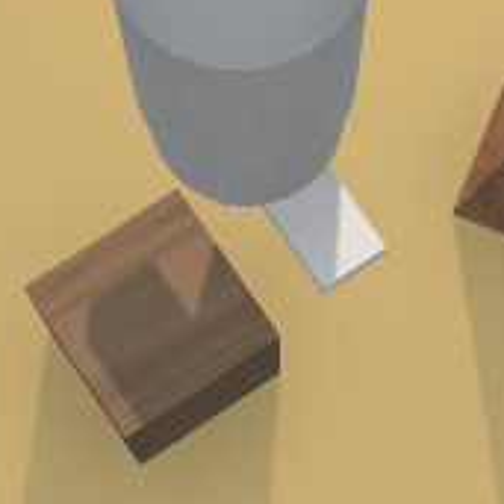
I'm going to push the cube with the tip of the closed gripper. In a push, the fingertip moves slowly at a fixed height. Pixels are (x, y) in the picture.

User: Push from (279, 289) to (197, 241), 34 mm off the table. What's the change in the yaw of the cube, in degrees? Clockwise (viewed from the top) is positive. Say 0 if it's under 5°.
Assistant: -13
